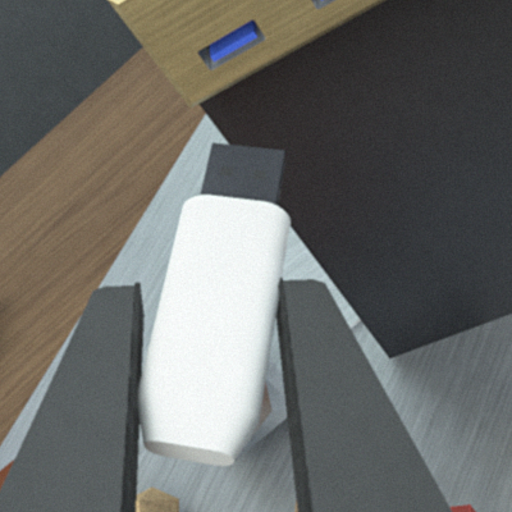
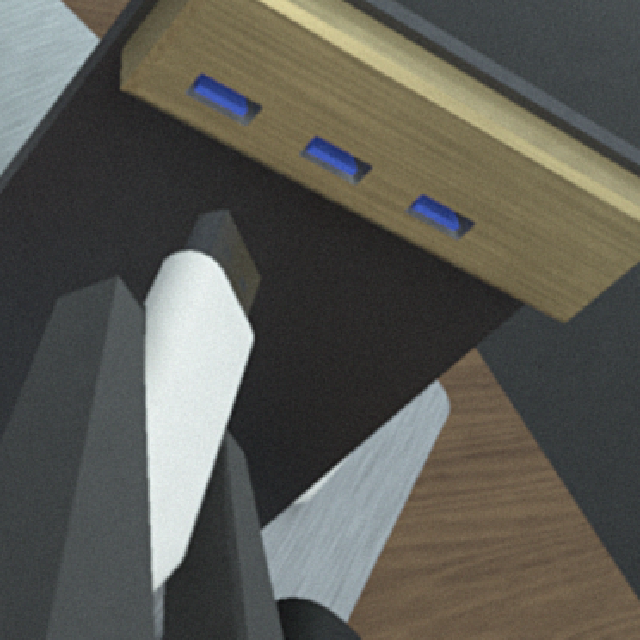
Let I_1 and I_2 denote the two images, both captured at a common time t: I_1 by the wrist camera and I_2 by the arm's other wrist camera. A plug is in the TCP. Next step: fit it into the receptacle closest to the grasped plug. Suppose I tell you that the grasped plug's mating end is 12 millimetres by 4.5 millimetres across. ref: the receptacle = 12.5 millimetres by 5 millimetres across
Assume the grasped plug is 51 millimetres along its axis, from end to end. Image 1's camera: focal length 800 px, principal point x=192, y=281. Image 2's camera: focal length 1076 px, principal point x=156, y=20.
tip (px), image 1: x=248, y=154
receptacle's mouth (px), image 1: x=231, y=45
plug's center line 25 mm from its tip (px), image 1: x=222, y=284
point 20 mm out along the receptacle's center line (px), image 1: x=236, y=105
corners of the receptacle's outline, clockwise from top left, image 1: x=196, y=51, x=253, y=18, x=266, y=39, x=210, y=71
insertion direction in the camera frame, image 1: [-0.01, -0.72, 0.69]
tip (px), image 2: x=230, y=246
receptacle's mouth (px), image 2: x=224, y=100
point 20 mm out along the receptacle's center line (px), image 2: x=231, y=179
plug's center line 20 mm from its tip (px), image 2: x=191, y=344
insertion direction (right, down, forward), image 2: [0.00, -0.52, 0.85]
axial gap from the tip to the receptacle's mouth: 32.1 mm
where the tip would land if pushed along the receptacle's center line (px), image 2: x=219, y=108
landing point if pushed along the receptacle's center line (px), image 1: x=238, y=52
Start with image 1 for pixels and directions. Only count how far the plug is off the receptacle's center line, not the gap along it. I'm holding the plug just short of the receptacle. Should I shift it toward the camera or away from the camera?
I should shift it toward the camera.
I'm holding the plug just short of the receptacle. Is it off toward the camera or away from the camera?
It's off away from the camera.
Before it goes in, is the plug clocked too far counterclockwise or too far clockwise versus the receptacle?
clockwise
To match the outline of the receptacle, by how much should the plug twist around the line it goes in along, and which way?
Anticlockwise, 30.5°.
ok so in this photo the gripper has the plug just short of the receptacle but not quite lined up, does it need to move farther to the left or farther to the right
farther to the left
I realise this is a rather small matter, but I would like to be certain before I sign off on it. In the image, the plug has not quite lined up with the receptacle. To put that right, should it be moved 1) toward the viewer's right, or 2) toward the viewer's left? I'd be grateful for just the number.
2
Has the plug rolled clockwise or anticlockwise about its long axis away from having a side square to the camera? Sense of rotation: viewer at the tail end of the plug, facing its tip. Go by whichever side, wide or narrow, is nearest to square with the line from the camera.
anticlockwise
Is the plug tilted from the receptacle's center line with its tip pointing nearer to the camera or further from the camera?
nearer
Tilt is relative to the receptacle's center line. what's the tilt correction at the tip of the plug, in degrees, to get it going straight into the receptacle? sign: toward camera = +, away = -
-12.0°
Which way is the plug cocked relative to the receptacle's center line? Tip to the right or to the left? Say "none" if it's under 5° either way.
right
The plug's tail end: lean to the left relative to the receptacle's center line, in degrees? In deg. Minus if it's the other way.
13.3
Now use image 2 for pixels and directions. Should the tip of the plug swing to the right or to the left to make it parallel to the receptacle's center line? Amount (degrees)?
16.4° left
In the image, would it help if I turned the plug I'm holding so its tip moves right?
No
